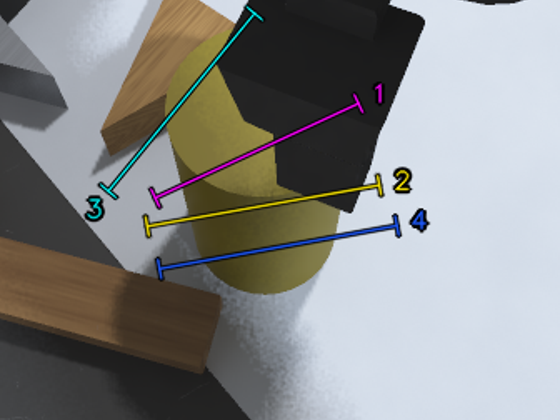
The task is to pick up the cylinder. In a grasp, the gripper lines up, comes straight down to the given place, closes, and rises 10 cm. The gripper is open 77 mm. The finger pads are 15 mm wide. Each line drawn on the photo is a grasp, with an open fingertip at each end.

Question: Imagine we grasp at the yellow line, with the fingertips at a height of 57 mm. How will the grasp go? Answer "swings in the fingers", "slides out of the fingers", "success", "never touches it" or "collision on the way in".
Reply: success
